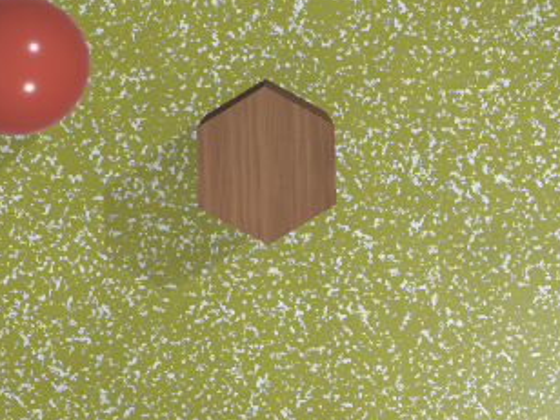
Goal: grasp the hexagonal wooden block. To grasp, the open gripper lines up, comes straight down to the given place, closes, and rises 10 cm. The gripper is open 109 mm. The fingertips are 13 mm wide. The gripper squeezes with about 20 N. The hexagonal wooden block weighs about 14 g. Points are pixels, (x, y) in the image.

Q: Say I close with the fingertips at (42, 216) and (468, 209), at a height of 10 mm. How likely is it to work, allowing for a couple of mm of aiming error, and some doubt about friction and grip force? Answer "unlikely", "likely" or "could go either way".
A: could go either way
